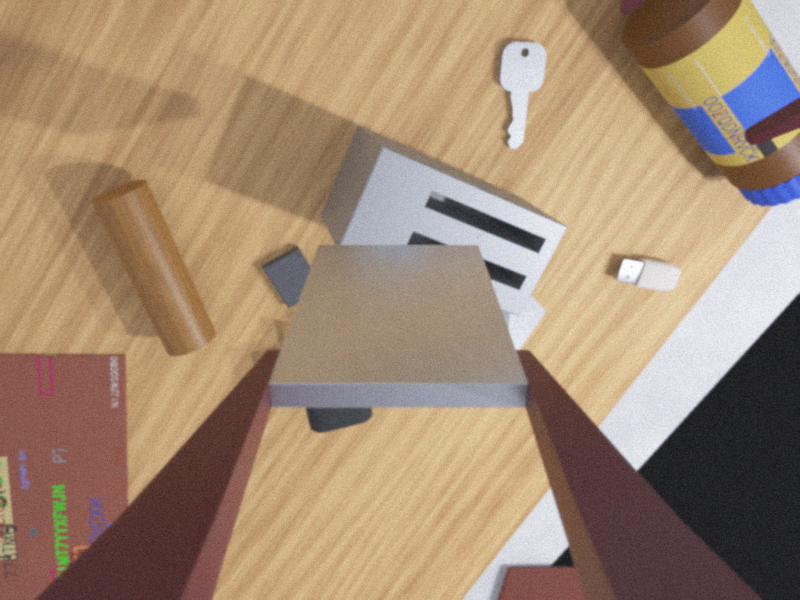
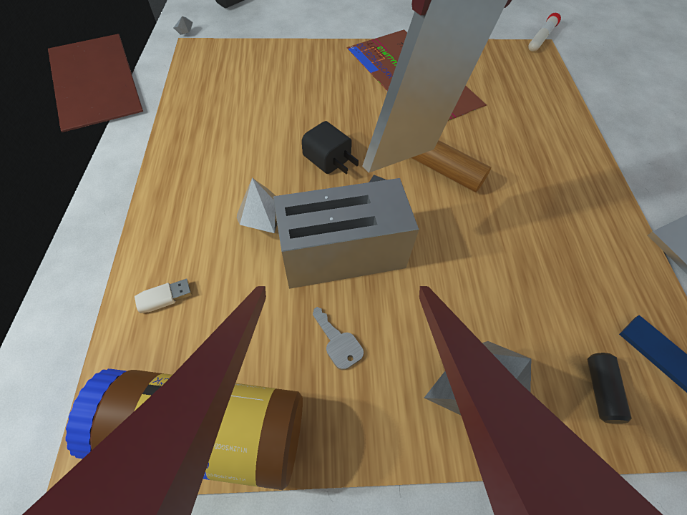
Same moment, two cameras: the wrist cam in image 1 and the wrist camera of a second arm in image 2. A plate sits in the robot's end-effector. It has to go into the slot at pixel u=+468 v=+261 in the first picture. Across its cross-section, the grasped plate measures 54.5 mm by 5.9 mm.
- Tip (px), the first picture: (398, 252)
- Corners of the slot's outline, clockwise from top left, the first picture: (413, 231), (527, 276), (519, 290), (405, 246)
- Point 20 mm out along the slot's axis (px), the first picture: (485, 278)
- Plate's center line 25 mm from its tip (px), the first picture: (398, 277)
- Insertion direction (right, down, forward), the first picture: [-0.23, -0.38, 0.90]
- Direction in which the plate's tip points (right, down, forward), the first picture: [0.00, -0.37, 0.93]
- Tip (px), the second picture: (399, 157)
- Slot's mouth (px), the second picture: (328, 205)
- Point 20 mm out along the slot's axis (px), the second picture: (327, 184)
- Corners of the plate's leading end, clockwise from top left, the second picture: (362, 166), (427, 143), (433, 149), (368, 173)
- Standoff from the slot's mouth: 36 mm
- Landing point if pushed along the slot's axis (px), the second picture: (391, 196)
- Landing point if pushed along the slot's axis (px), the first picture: (376, 223)
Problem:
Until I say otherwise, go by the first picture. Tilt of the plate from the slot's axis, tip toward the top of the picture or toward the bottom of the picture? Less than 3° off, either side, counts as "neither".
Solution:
neither
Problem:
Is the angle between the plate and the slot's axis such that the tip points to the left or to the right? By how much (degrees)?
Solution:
13° right
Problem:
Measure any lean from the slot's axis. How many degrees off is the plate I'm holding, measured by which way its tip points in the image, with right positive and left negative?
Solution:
13°
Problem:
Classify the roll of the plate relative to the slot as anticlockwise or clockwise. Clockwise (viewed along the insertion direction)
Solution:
Anticlockwise
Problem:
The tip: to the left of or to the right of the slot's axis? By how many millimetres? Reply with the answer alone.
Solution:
38 mm left
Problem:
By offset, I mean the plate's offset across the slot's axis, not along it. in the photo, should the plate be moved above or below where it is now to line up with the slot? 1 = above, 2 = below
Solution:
2
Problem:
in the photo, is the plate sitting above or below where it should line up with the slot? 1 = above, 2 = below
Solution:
1
